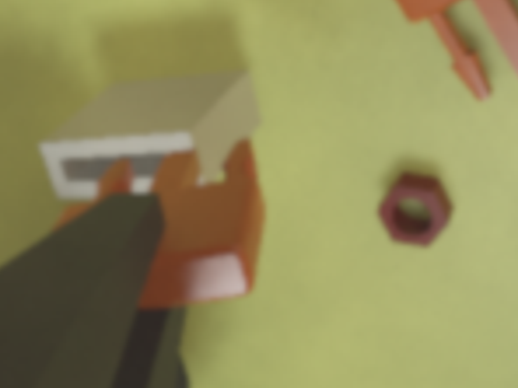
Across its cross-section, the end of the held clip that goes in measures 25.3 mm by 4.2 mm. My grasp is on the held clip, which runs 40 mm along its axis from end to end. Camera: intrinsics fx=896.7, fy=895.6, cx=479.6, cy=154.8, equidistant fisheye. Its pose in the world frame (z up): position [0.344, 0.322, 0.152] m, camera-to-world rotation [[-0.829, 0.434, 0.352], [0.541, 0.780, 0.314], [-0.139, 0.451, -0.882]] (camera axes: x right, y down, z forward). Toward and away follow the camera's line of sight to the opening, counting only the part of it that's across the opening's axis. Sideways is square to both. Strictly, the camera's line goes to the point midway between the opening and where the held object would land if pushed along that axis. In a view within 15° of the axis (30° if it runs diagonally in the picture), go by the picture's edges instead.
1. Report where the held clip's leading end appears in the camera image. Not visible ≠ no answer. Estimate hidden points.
[184, 160]
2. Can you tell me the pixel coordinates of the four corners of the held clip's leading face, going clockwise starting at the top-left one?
[114, 160], [251, 137], [256, 161], [121, 183]
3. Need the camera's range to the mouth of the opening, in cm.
16.4 cm
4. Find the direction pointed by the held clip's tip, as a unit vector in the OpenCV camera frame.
[-0.14, -0.38, 0.92]
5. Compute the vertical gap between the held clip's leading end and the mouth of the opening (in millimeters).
11 mm
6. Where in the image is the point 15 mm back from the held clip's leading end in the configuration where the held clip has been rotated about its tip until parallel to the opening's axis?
[142, 208]
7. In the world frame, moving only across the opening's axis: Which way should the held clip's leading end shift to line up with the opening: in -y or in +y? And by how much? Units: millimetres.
-y, 4 mm
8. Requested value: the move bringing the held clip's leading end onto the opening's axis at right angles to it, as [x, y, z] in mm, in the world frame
[20.9, -3.9, 0.0]
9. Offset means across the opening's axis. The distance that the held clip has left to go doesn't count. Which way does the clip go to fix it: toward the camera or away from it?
Away from the camera, 20 mm.
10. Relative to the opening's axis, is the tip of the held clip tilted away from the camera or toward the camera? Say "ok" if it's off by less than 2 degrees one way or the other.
Away
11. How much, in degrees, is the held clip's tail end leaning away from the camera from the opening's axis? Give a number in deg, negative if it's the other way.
-15
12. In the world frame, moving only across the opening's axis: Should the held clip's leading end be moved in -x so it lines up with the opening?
No
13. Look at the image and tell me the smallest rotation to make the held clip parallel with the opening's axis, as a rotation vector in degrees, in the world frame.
[5, 16, 0]
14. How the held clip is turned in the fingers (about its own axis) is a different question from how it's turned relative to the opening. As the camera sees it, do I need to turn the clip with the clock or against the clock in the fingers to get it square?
with
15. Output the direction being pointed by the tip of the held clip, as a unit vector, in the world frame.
[0.27, -0.08, -0.96]
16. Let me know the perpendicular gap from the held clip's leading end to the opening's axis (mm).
21 mm
